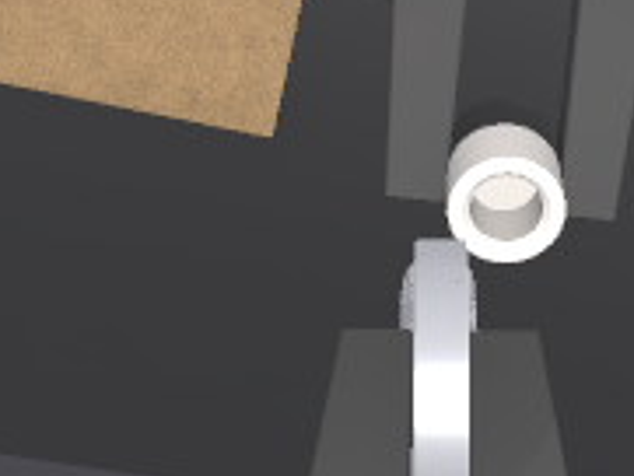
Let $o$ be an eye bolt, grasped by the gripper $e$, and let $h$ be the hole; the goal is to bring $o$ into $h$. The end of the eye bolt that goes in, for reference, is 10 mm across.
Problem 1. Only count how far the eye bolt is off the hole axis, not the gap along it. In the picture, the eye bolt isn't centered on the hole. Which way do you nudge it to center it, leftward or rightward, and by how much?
Rightward, 10.1 mm
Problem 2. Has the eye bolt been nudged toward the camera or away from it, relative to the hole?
Away from it
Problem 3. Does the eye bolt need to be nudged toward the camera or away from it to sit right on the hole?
Toward it
